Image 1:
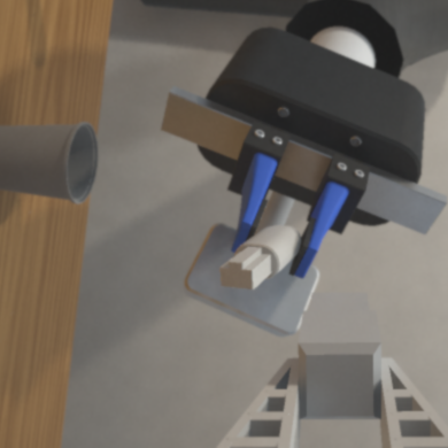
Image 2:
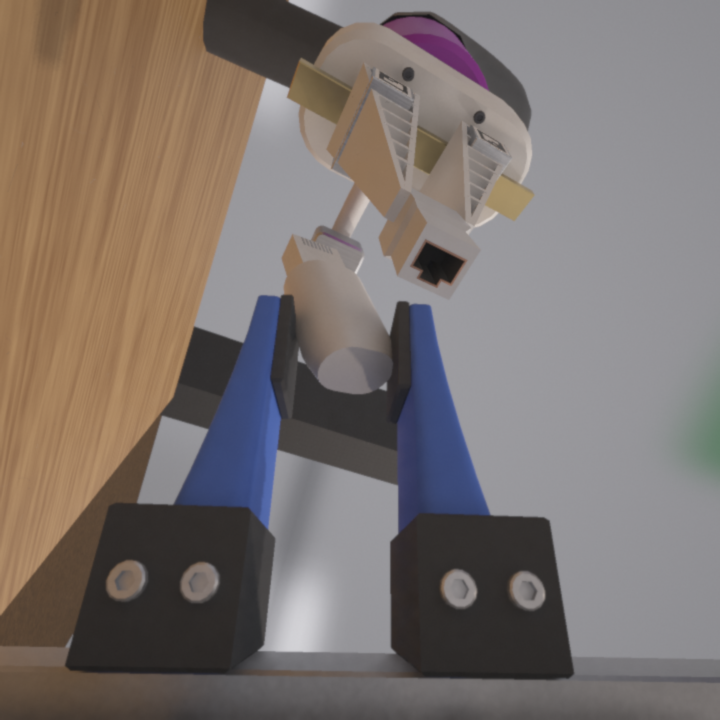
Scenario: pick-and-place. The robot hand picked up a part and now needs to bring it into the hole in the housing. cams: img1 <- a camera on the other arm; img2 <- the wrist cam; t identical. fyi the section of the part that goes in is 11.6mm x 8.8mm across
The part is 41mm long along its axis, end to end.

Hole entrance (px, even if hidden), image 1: (339, 317)
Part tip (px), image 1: (236, 278)
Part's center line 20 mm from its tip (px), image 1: (261, 257)
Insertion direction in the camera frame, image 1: [-0.01, 0.09, -1.00]
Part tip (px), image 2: (309, 253)
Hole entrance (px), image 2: (438, 263)
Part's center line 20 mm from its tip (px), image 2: (328, 301)
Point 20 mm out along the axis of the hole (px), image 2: (455, 293)
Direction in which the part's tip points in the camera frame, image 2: [-0.29, -0.65, 0.71]
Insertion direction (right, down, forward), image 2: [-0.06, -0.52, 0.85]
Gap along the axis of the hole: 11.1 mm
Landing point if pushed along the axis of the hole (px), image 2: (311, 238)
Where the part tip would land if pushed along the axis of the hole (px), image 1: (229, 290)
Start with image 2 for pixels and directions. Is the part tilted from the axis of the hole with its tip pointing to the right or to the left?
Left
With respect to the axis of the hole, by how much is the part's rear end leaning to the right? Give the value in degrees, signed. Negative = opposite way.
10
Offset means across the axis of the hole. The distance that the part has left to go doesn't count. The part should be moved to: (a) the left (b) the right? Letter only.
b
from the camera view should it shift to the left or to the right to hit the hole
to the right
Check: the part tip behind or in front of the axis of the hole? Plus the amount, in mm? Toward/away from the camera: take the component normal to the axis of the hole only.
15.2 mm in front
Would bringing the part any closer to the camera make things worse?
Yes
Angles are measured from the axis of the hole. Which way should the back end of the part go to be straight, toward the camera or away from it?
Toward the camera, by 14°.
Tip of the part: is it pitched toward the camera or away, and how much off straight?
Toward, 14°
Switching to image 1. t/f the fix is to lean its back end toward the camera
false
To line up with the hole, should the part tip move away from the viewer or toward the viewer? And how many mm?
0.0 mm
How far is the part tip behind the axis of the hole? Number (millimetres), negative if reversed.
0.0
